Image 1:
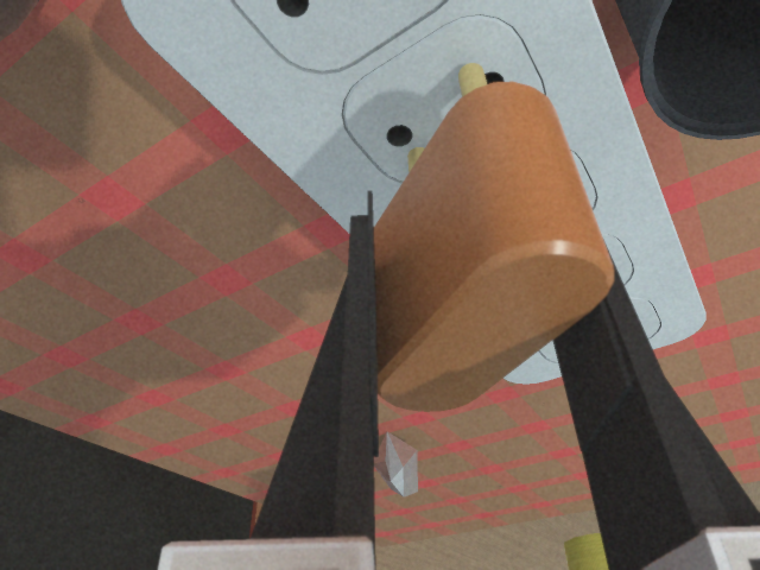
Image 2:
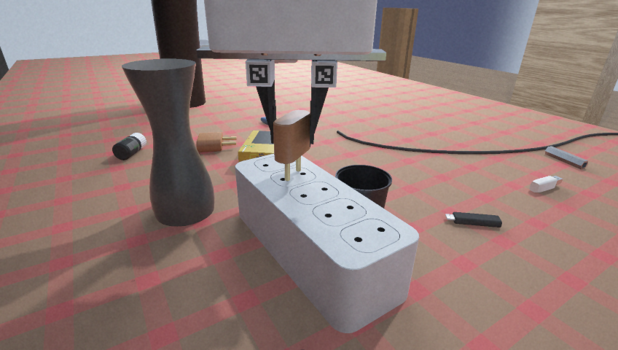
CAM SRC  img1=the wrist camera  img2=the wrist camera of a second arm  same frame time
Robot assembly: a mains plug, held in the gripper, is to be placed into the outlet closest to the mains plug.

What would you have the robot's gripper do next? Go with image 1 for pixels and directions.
Roll the mains plug 31.1 degrees clockwise, as seen from its tail end. Then push it straight in.
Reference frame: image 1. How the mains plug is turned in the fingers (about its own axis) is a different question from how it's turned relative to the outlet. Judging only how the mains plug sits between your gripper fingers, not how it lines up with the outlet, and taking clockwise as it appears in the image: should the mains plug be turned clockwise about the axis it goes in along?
No
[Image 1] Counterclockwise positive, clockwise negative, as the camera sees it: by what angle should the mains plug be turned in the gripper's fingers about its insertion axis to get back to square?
25.7°
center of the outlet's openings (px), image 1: [442, 111]
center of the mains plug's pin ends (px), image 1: [442, 116]
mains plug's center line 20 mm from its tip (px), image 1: [454, 191]
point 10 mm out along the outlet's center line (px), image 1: [448, 145]
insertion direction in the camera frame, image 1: [-0.02, -0.79, 0.62]
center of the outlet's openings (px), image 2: [293, 176]
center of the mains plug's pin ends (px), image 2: [293, 175]
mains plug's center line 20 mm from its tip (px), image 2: [292, 152]
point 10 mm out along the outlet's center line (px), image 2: [293, 165]
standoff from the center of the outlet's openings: 1.2 mm
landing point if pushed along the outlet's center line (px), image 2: [293, 176]
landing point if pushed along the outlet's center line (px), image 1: [442, 112]
